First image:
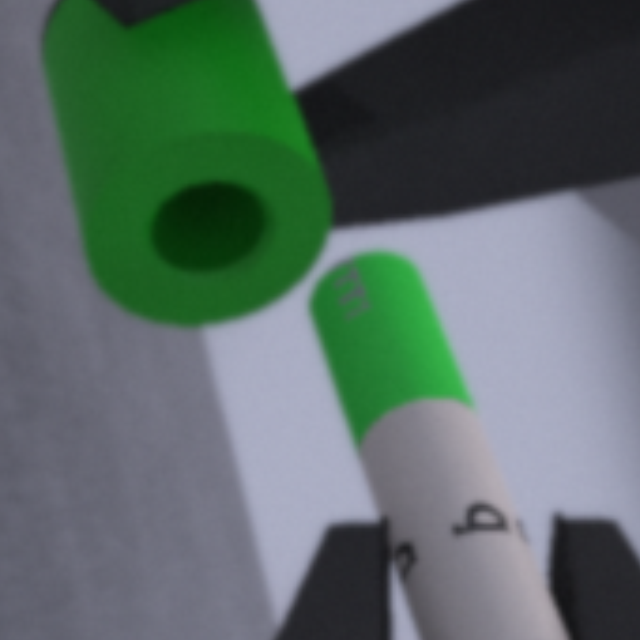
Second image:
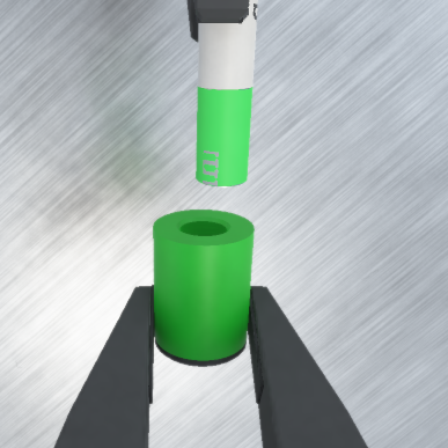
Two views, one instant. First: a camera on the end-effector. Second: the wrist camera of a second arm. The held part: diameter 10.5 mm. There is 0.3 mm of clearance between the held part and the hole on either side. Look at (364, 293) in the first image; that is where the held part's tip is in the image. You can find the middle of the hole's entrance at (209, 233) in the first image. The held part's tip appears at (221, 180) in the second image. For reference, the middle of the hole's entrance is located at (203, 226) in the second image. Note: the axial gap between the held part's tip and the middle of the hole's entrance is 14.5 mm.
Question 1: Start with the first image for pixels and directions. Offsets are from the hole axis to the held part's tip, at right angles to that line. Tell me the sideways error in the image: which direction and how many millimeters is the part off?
Right, 11.8 mm

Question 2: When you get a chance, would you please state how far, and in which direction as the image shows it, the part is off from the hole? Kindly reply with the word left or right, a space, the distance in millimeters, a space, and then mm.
right 11.8 mm
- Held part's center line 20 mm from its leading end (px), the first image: (424, 455)
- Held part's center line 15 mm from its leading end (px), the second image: (224, 105)
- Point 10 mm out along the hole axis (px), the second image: (204, 184)
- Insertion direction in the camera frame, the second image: [0.00, 0.91, 0.41]
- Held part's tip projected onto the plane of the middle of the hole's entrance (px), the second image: (218, 245)
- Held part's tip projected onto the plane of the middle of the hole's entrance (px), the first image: (327, 191)
